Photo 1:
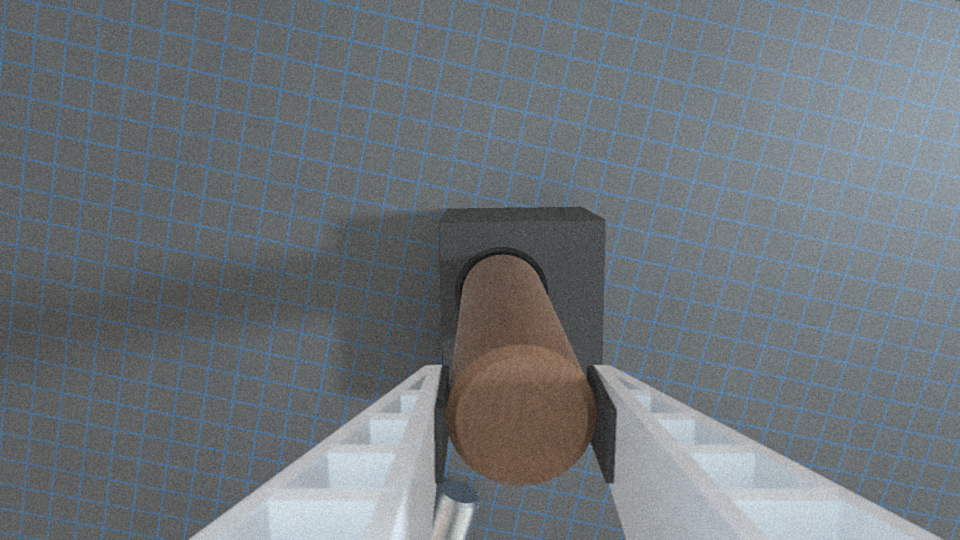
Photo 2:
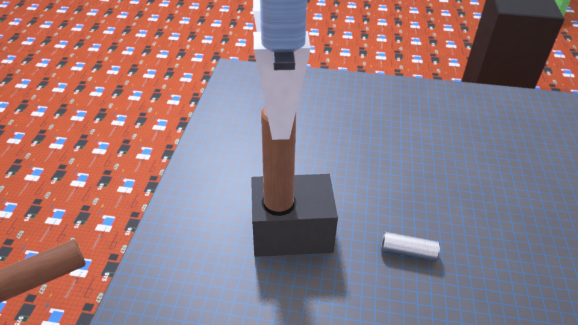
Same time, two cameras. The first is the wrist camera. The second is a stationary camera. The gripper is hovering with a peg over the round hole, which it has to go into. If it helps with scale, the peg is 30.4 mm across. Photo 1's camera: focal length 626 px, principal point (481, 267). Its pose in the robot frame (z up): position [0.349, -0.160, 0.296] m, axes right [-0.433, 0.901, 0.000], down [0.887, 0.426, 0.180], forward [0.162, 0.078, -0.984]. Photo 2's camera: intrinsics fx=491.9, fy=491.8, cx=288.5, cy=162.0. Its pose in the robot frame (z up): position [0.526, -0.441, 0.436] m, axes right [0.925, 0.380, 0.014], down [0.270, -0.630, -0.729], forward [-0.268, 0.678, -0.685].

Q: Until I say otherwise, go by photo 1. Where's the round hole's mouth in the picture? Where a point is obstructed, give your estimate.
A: (501, 293)
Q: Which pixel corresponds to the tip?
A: (502, 293)
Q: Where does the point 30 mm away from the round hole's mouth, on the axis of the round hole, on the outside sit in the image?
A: (504, 312)
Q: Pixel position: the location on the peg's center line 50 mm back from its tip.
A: (507, 329)
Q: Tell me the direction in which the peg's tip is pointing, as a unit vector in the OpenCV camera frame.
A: [0.00, -0.18, 0.98]
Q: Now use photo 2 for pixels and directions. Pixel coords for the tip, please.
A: (278, 201)
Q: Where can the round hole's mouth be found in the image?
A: (279, 202)
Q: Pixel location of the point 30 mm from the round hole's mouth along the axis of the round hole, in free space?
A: (279, 182)
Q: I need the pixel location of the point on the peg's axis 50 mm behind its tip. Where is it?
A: (278, 166)
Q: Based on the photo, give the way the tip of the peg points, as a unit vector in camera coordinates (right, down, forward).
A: [-0.01, 0.73, 0.69]
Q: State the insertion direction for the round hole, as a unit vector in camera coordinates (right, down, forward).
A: [-0.01, 0.73, 0.68]
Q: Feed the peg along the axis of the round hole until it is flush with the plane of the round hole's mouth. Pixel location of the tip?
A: (278, 202)
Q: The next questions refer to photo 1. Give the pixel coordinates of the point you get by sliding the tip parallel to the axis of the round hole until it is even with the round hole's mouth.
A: (502, 292)
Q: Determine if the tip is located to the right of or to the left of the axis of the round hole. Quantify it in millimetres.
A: right, 0.3 mm
